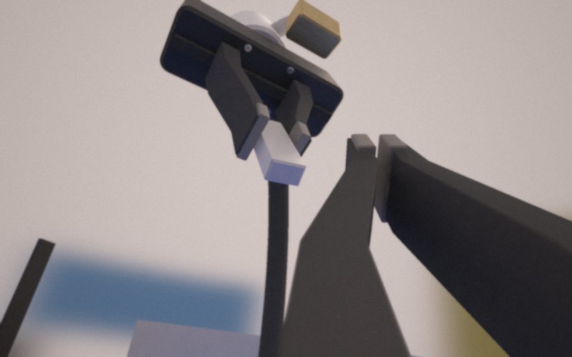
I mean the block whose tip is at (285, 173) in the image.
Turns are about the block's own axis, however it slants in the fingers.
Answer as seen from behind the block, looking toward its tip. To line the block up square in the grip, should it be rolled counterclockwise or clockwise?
counterclockwise
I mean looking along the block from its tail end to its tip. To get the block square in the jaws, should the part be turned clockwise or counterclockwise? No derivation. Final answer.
counterclockwise
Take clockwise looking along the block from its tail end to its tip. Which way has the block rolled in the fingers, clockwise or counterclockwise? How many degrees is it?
clockwise, 10°
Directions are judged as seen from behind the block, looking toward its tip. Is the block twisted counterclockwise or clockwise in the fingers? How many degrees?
clockwise, 10°
